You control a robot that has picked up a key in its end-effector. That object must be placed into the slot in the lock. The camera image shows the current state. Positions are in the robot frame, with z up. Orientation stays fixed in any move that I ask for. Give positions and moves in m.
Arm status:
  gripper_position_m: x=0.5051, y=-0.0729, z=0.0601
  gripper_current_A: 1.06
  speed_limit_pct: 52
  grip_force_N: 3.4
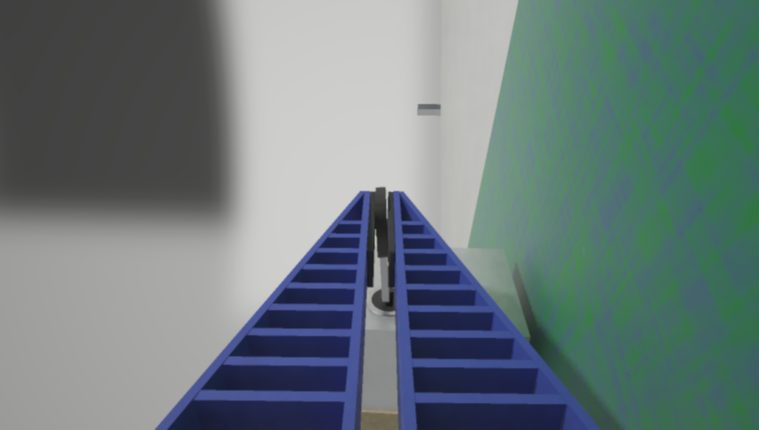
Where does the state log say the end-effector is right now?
x=0.5051, y=-0.0729, z=0.0601
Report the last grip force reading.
3.4 N
